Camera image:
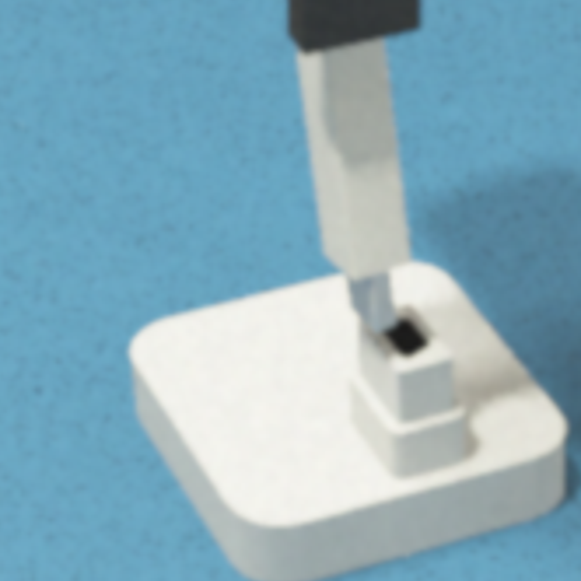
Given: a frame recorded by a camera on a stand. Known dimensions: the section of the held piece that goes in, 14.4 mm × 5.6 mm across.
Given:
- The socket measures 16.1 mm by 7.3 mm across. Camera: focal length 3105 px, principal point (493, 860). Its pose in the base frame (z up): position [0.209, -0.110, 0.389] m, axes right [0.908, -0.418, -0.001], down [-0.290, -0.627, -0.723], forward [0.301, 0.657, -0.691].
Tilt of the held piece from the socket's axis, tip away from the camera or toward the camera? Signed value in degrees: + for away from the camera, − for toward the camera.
-9.9
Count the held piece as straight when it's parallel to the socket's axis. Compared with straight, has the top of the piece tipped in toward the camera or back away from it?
It has tipped 9.9 degrees back away from the camera.
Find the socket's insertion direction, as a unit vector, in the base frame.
[0.00, 0.00, -1.00]
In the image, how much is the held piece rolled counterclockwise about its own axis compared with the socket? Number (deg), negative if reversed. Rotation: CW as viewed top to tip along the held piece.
0.0
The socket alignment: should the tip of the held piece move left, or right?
right
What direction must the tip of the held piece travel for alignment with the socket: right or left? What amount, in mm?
5.5 mm right
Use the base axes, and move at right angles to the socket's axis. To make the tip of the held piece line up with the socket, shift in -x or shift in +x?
+x
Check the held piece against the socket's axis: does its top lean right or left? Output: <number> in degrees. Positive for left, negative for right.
5.2
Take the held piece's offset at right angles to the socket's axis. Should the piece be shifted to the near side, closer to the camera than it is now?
No
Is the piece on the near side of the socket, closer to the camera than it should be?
Yes
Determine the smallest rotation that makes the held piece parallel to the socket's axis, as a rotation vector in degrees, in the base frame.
[11, 1, 0]
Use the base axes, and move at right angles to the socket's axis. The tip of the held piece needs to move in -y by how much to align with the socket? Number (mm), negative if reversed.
-0.2
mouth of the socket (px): (404, 335)
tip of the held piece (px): (375, 317)
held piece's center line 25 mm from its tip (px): (359, 196)
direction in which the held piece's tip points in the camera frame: [0.10, 0.83, 0.56]
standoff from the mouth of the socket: 5.9 mm
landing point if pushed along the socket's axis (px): (376, 343)
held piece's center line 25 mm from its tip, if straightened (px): (371, 206)
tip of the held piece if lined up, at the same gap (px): (403, 310)
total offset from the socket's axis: 6.0 mm
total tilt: 11.2°
